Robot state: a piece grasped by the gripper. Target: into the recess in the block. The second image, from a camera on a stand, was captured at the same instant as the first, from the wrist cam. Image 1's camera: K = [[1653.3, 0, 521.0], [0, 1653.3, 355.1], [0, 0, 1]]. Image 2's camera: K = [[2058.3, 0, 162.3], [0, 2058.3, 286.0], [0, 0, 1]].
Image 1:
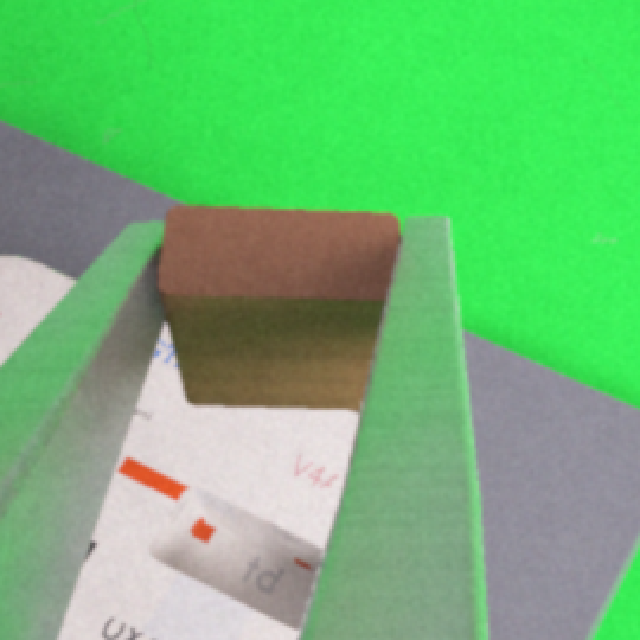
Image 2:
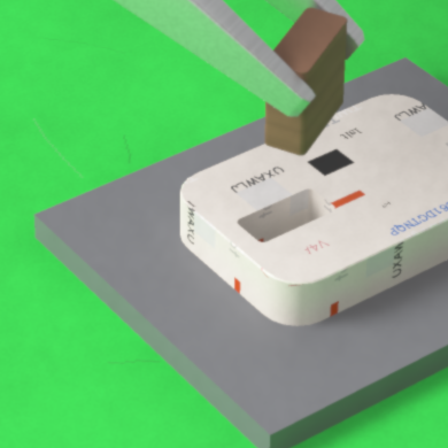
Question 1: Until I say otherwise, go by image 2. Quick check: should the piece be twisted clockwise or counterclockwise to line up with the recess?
clockwise

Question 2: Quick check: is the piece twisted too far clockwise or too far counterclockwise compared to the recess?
counterclockwise

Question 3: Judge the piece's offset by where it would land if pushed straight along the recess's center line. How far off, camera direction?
11.6 mm too close to the camera.

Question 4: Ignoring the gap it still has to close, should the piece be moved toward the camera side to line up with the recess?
No

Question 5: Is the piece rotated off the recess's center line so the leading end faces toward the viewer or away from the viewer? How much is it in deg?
3° away
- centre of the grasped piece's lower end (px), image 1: [293, 367]
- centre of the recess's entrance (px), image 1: [245, 557]
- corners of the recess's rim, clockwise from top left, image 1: [189, 482], [348, 560], [303, 635], [143, 553]
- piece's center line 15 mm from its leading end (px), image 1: [285, 294]
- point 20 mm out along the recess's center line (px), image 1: [220, 490]
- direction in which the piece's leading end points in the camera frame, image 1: [-0.07, 0.48, 0.87]
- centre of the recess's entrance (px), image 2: [286, 215]
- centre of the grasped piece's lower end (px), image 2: [304, 122]
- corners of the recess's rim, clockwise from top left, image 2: [234, 221], [310, 187], [338, 209], [261, 244]
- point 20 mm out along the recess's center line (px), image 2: [289, 146]
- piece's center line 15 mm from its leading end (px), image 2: [306, 68]
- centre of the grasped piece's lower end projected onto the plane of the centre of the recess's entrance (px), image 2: [298, 246]
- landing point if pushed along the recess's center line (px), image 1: [326, 501]

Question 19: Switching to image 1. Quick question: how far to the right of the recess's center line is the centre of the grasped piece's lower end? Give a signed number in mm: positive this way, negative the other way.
11.4

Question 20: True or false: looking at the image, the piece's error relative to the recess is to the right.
True
